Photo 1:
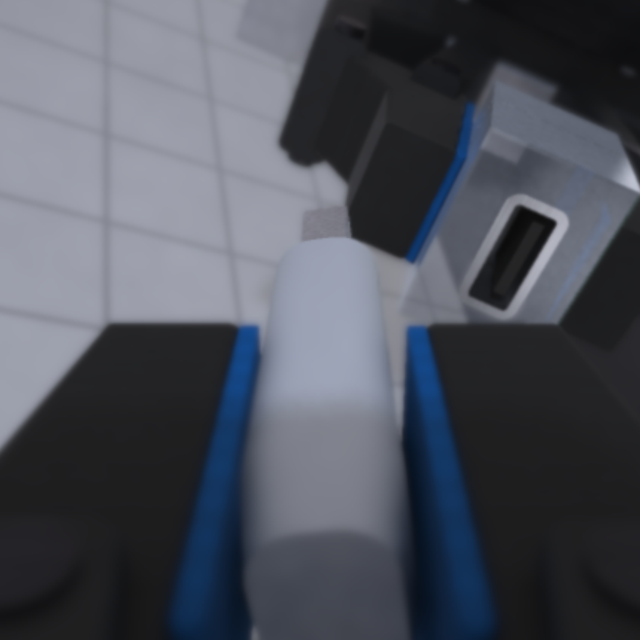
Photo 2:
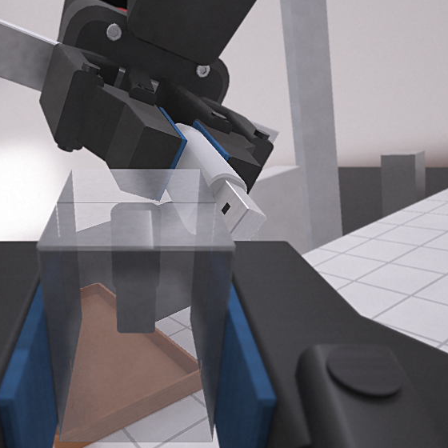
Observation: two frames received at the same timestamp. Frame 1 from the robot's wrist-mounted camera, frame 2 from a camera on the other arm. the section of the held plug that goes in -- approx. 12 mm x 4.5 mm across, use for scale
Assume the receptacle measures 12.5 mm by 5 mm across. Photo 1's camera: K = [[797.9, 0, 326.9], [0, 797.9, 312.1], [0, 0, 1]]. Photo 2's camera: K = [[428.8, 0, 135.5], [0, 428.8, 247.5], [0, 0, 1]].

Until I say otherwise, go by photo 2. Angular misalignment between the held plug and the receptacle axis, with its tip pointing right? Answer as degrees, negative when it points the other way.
7

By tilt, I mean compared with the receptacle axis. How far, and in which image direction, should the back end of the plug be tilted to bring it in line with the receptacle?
7° to the right

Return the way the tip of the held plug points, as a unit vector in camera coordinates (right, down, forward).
[0.16, 0.55, -0.82]

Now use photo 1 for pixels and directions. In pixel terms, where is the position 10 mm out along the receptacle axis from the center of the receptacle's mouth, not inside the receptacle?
(510,299)

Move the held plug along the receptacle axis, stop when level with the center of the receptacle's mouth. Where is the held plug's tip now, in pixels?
(351,223)

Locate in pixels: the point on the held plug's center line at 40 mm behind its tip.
(331,521)

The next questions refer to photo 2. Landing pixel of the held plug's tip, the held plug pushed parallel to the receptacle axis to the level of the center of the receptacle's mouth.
(253,271)

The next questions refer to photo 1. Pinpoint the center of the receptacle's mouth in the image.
(511,259)

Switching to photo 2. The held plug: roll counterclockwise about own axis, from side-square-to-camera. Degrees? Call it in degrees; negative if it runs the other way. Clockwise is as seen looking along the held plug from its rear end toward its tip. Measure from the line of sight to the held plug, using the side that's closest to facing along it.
-26

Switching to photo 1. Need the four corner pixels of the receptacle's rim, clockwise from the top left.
(517,202), (559,221), (505,312), (466,294)

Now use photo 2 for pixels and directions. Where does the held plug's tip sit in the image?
(237,240)

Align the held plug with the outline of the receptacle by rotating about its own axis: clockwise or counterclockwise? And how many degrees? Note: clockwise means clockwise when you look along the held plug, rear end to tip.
Clockwise, 29°

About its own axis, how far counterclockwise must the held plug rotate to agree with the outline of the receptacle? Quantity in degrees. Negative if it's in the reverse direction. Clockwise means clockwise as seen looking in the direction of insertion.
-29

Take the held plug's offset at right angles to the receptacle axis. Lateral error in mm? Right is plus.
16.2 mm

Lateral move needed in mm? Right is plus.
-16.2 mm

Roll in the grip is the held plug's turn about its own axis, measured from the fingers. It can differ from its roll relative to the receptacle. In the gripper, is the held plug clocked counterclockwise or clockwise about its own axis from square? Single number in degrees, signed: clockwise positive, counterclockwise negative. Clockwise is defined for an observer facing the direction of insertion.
-8

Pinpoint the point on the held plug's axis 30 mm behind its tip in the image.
(192,172)

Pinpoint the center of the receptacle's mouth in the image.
(136,249)

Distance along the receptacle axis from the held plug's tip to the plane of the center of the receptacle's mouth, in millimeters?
11.0 mm

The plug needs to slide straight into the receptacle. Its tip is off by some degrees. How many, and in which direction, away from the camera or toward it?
9 degrees, away from the camera.

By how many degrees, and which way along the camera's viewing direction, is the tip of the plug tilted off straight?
9° away from the camera

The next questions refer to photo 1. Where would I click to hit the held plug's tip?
(332,262)

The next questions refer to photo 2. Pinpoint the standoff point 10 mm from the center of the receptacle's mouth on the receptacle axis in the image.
(136,222)

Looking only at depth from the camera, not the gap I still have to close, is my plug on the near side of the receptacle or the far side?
It's on the far side.
